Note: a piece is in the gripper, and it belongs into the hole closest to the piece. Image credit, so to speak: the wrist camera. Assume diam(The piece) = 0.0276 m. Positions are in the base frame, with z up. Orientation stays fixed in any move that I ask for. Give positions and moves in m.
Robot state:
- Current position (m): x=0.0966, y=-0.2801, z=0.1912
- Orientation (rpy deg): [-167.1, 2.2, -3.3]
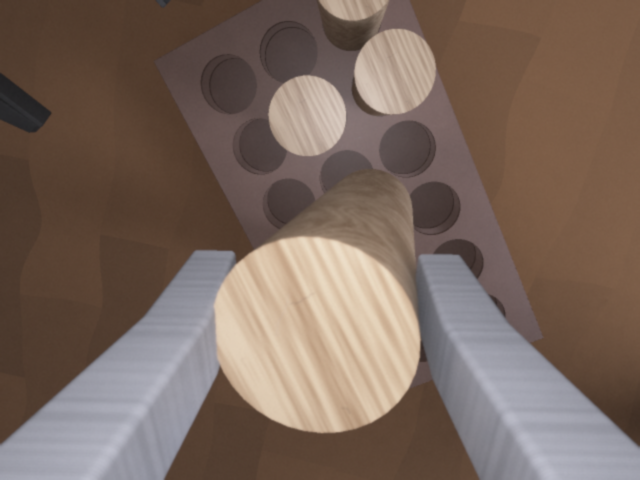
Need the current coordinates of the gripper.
x=0.0966, y=-0.2801, z=0.1912
